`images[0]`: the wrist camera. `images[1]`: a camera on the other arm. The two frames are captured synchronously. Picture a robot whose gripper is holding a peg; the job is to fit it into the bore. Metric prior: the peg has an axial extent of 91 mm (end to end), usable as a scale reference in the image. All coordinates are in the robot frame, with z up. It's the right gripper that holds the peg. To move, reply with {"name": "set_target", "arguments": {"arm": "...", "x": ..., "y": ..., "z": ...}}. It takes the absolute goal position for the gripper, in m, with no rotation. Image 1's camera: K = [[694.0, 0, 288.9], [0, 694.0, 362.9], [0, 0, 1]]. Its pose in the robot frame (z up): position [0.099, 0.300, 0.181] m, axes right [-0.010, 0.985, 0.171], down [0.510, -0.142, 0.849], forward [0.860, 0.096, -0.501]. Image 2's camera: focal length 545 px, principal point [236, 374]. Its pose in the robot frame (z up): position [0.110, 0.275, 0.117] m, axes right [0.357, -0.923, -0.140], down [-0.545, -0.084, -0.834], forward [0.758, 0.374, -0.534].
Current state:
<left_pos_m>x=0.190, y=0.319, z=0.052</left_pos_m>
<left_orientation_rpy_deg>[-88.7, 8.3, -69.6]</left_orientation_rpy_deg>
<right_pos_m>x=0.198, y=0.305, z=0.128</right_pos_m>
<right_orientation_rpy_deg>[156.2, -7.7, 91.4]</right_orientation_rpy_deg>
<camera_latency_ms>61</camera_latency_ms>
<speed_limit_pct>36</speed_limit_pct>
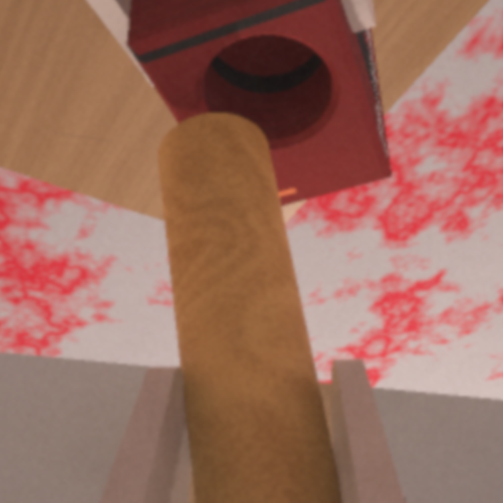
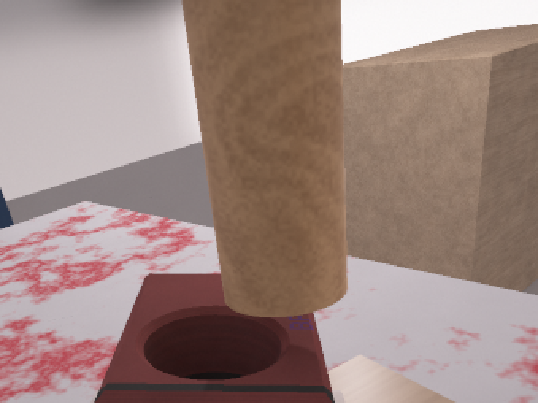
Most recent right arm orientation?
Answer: [156.2, -7.7, 91.4]
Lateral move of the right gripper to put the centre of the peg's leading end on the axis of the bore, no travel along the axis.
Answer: {"name": "set_target", "arguments": {"arm": "right", "x": 0.191, "y": 0.316, "z": 0.130}}
